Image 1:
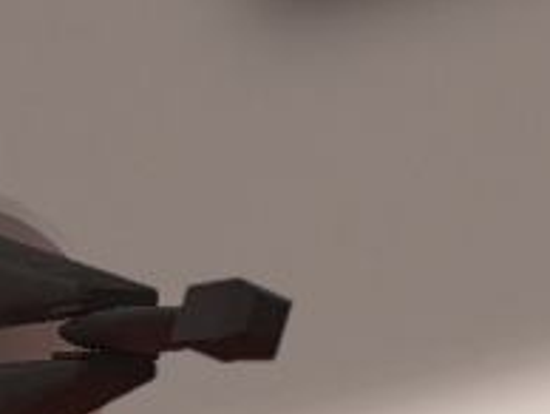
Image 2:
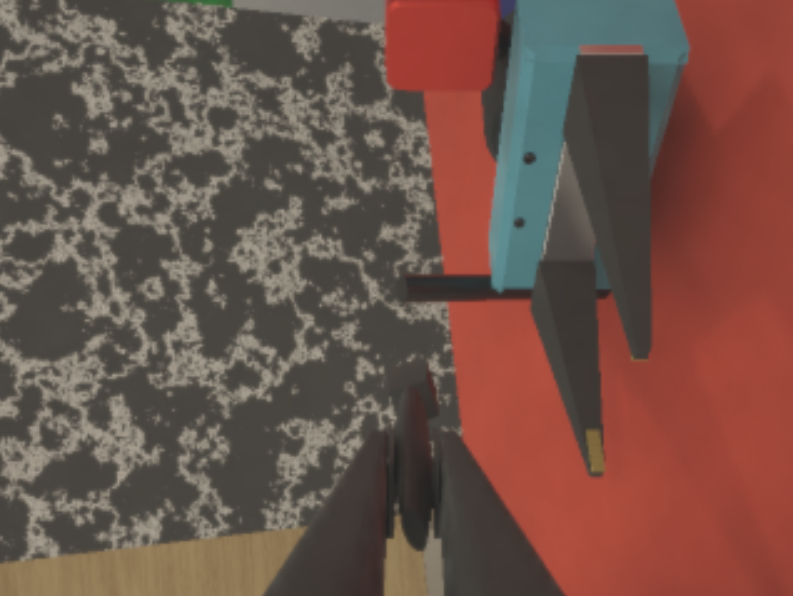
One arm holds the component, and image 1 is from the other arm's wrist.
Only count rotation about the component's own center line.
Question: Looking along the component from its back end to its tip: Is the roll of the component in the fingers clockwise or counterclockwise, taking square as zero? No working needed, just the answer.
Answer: Counterclockwise
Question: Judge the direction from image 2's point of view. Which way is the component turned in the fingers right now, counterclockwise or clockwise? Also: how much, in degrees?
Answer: Counterclockwise, 18 deg
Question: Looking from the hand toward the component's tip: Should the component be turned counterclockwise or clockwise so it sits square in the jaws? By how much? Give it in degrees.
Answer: Clockwise, 18 deg
